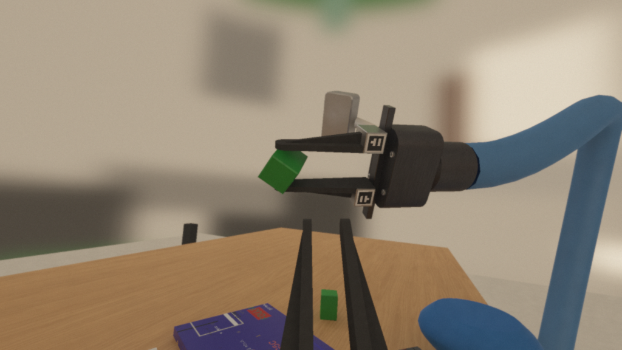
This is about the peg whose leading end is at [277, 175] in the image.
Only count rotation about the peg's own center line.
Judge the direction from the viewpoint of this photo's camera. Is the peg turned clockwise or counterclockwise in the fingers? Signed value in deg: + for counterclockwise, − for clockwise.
-30
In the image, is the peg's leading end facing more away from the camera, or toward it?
toward
